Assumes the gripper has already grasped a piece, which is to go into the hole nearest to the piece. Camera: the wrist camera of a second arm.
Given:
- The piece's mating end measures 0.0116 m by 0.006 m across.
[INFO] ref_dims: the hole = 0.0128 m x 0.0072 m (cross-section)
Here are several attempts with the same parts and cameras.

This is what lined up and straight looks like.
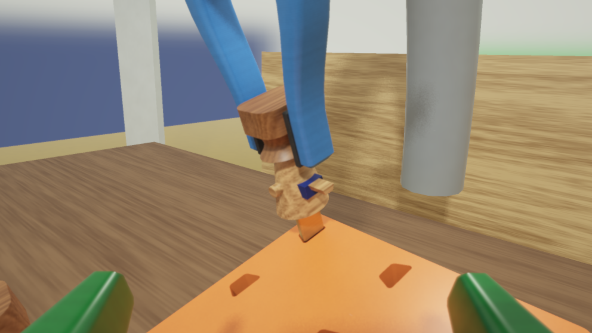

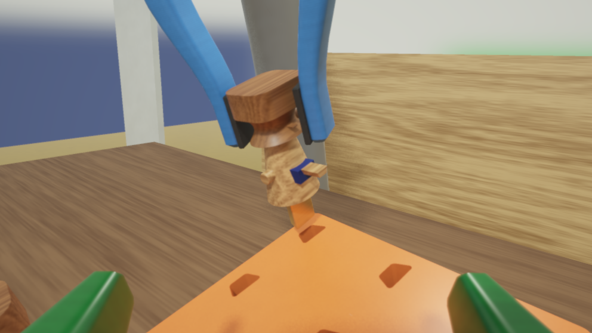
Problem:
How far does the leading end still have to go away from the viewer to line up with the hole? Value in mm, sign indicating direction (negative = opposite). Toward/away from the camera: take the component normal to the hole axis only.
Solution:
-1
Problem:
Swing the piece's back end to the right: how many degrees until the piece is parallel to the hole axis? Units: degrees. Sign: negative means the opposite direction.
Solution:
0
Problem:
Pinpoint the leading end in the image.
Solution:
[301, 220]

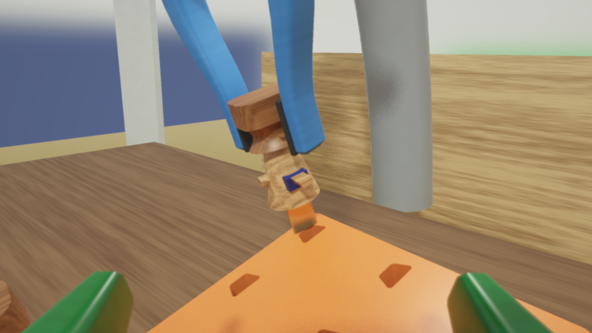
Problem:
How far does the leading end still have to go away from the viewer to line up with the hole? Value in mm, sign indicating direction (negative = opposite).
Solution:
-5
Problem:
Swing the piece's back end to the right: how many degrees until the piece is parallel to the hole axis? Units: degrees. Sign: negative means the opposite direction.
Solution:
2
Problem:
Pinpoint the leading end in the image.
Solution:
[303, 226]

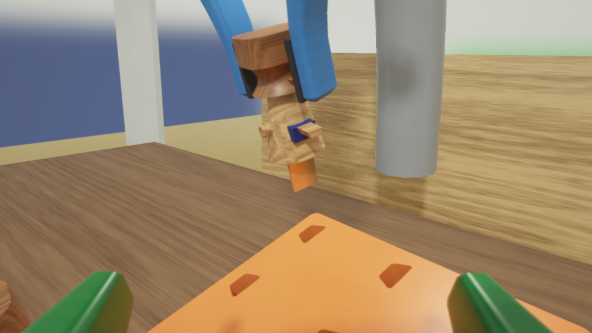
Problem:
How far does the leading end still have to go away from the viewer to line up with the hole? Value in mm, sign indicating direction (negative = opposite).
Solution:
-1
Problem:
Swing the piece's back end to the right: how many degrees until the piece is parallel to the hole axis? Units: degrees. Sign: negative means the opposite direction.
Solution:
-2
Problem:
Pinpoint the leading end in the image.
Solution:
[303, 184]

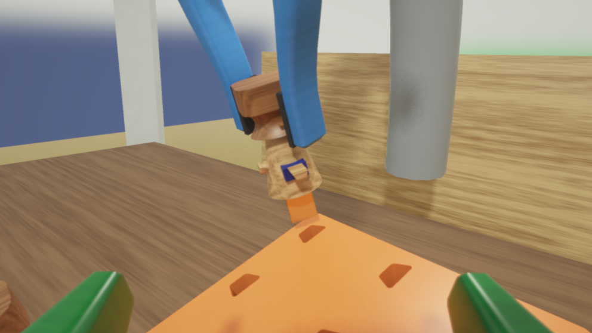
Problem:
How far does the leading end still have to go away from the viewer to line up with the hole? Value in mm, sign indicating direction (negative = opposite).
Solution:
-4
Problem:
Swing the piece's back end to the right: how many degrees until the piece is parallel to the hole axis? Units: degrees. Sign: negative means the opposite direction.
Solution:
0
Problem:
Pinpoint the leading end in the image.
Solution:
[303, 216]

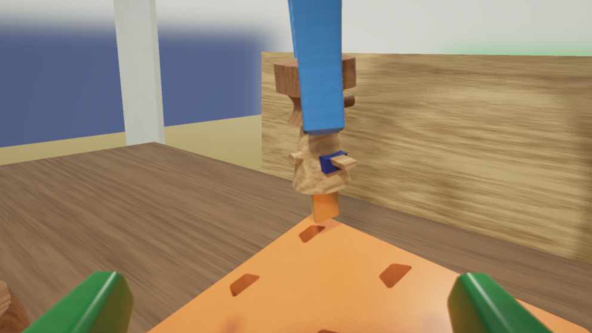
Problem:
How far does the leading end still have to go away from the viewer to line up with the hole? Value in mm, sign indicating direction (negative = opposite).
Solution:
7
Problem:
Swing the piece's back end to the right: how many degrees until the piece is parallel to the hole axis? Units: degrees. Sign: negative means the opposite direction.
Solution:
-9
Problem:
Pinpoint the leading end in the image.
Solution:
[323, 216]

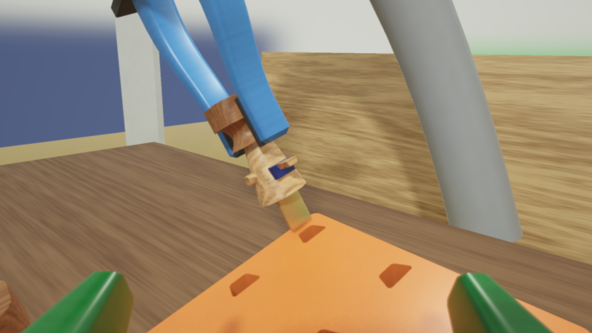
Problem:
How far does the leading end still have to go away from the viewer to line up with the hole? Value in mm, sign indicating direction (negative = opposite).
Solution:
-6
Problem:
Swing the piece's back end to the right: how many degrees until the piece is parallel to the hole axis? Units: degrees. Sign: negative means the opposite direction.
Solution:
12
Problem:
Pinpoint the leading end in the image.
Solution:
[298, 224]

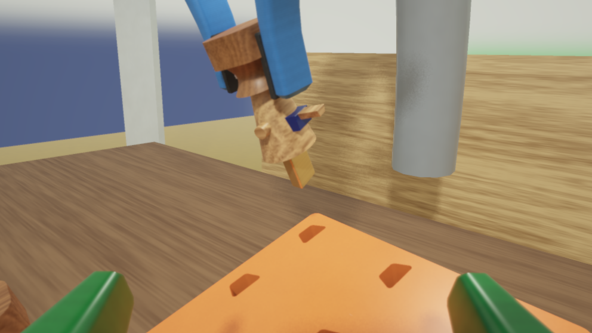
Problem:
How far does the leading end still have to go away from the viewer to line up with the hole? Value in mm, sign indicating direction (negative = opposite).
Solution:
3
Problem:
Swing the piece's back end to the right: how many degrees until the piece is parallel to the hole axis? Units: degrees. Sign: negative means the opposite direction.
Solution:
7
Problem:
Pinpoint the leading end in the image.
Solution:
[302, 180]
